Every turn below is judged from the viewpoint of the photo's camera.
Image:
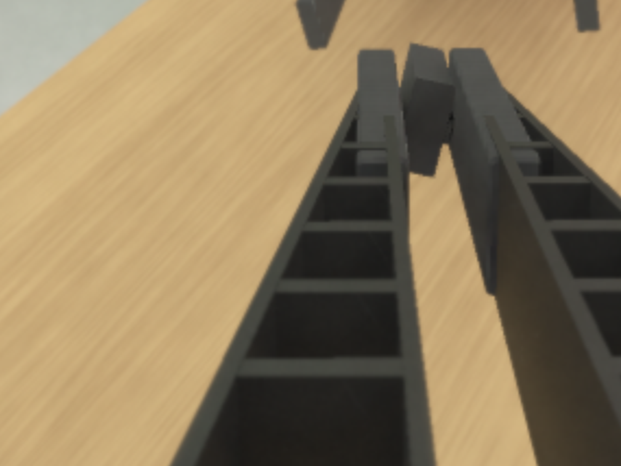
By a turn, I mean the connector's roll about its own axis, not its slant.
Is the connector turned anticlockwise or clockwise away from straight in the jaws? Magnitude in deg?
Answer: Clockwise, 13°
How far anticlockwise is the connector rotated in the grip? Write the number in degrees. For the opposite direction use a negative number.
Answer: -13
